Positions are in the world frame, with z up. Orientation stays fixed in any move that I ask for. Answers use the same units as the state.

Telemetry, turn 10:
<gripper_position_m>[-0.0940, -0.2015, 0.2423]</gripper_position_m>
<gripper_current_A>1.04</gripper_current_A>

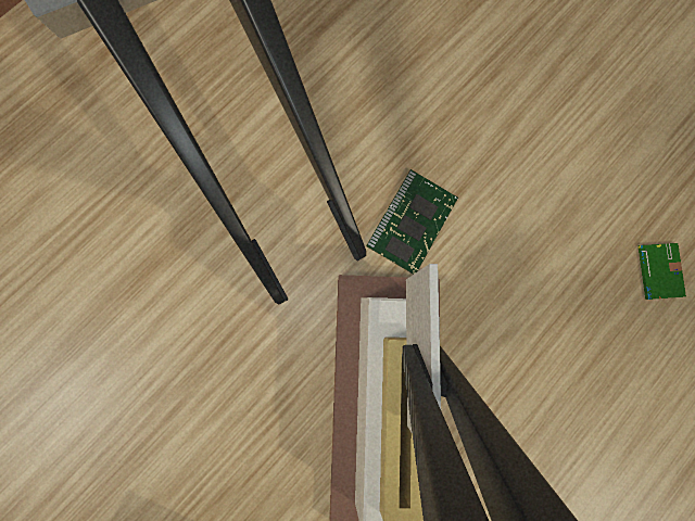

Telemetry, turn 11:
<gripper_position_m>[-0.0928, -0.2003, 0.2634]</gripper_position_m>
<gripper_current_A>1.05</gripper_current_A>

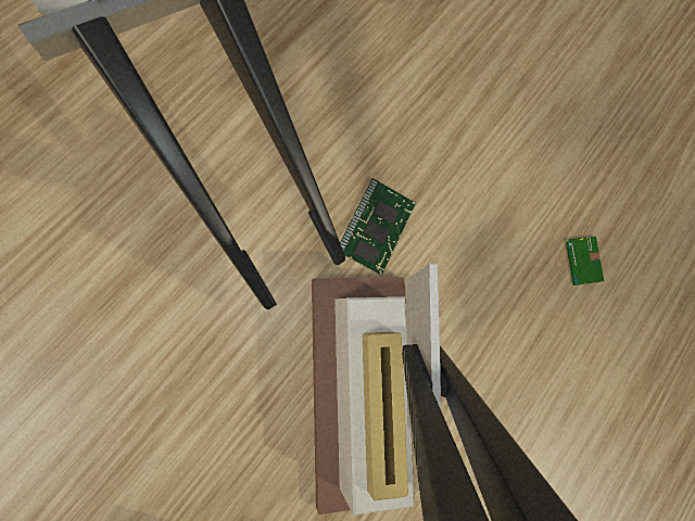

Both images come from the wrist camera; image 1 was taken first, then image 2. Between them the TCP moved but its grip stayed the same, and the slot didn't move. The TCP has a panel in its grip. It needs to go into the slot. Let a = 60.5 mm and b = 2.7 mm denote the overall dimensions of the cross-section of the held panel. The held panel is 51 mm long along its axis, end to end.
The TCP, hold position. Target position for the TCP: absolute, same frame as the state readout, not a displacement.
[-0.0928, -0.2003, 0.2634]

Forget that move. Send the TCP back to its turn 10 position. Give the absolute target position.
[-0.0940, -0.2015, 0.2423]
